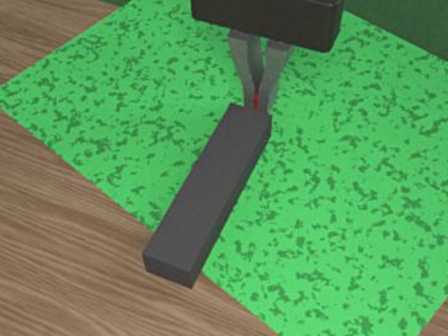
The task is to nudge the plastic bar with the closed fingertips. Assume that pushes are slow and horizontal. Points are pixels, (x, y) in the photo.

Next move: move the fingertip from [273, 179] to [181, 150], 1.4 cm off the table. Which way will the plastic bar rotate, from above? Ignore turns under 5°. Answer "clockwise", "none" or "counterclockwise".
counterclockwise
